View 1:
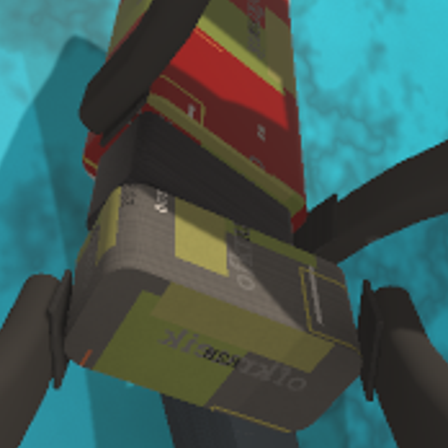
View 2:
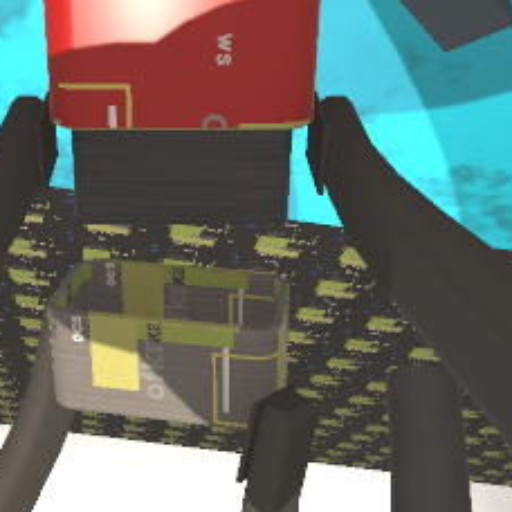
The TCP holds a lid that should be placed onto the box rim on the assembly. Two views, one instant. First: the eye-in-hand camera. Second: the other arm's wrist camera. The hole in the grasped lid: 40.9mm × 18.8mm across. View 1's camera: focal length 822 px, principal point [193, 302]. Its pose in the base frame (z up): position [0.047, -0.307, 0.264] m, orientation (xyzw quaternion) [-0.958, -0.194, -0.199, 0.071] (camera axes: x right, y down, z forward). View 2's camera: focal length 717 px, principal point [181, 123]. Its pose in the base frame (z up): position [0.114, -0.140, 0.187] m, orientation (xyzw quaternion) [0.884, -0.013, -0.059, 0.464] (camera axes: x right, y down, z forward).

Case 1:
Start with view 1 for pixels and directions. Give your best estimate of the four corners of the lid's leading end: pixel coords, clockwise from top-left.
[121, 173], [356, 271], [287, 351], [68, 269]
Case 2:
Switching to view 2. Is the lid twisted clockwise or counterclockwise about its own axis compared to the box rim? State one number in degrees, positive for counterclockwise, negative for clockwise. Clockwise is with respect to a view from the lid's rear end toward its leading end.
12
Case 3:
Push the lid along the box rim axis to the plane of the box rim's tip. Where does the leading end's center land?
[170, 224]
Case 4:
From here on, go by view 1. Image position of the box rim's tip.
[192, 252]
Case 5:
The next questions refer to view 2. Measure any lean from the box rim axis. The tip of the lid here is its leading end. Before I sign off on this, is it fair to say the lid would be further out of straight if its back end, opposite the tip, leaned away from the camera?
No
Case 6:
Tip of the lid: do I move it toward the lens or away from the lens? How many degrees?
Toward the lens, 3°
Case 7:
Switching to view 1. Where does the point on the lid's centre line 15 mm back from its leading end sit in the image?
[214, 333]
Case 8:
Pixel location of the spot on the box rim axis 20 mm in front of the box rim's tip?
[187, 328]
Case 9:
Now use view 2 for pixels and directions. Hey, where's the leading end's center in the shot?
[170, 291]
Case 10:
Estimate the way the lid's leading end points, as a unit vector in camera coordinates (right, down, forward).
[-0.02, -0.96, -0.29]
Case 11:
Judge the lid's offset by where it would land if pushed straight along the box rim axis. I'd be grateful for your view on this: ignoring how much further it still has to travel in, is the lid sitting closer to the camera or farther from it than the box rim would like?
closer
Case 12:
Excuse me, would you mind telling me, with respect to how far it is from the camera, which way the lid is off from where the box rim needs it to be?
Too near the camera
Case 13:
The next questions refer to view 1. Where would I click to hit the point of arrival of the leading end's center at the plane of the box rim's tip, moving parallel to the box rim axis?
[214, 218]
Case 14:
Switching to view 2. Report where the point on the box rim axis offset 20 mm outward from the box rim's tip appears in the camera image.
[181, 291]
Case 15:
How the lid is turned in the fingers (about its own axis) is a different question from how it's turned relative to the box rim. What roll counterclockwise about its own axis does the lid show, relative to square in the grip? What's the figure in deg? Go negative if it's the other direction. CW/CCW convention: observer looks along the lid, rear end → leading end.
-27
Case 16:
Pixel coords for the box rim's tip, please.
[181, 203]
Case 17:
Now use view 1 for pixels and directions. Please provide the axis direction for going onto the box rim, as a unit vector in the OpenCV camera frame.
[0.04, -0.70, 0.71]
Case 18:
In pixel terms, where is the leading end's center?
[212, 270]
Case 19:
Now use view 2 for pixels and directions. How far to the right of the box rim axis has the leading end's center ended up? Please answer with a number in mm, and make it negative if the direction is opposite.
-2
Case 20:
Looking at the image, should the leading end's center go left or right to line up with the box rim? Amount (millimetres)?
2 mm right
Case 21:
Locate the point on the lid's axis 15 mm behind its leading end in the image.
[172, 358]
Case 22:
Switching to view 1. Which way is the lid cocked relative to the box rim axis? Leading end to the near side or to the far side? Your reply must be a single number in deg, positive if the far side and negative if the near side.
1
